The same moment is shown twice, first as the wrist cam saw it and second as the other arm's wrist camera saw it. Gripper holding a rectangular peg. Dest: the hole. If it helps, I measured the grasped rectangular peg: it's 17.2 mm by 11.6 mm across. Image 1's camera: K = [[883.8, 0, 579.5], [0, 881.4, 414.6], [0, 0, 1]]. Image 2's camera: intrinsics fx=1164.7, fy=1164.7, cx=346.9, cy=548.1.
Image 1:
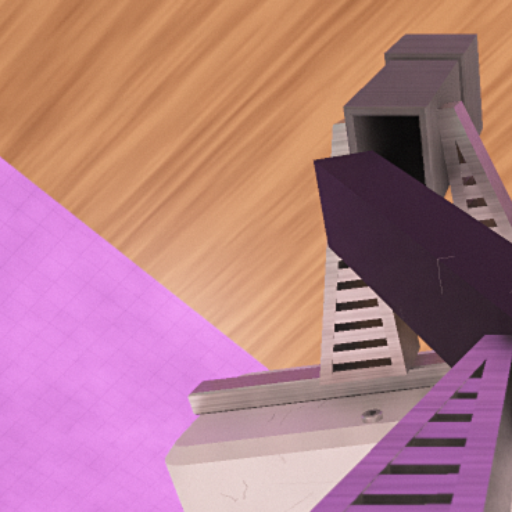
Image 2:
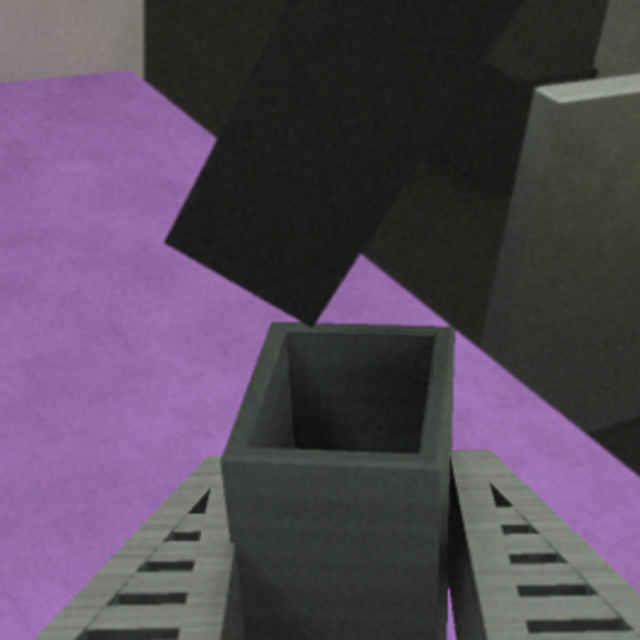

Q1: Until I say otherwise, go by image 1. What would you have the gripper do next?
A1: Swing the rectangular peg's tail end 32 degrees left, pivoting on its tip. Shift the rectangular peg 6 mm right and 3 mm up in the image. Then push it straight in.

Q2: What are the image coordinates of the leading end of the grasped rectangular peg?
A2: (349, 198)

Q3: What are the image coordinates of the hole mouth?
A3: (390, 162)

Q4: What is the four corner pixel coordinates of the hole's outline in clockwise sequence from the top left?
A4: (352, 115), (418, 115), (427, 207), (364, 207)

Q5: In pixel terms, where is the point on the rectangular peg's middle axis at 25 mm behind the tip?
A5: (397, 237)

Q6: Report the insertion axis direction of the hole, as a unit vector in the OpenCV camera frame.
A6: [0.01, -0.53, 0.85]

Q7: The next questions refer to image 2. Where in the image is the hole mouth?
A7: (346, 385)

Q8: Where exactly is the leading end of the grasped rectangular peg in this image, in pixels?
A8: (260, 234)

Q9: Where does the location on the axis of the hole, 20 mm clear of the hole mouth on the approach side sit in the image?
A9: (337, 146)

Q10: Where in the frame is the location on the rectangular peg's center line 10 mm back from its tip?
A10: (326, 119)

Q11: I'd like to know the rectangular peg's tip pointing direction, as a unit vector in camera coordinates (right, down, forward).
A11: [-0.50, 0.64, 0.58]

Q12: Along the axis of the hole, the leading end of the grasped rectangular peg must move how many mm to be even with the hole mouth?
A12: 14 mm

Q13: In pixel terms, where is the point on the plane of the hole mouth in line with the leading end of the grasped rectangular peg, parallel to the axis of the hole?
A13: (274, 401)

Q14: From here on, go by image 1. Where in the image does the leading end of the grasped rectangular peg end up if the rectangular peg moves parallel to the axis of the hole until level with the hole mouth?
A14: (365, 176)
